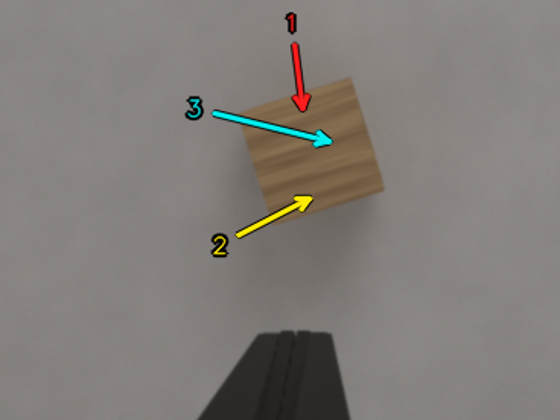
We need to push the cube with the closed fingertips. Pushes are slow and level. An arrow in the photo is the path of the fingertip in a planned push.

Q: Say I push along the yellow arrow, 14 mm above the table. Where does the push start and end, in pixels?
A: From (238, 235) to (309, 198)

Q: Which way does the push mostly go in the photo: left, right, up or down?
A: right

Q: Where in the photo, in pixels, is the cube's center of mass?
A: (314, 146)

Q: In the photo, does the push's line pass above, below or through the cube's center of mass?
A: Below it

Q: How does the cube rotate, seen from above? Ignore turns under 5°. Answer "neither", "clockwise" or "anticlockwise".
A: anticlockwise
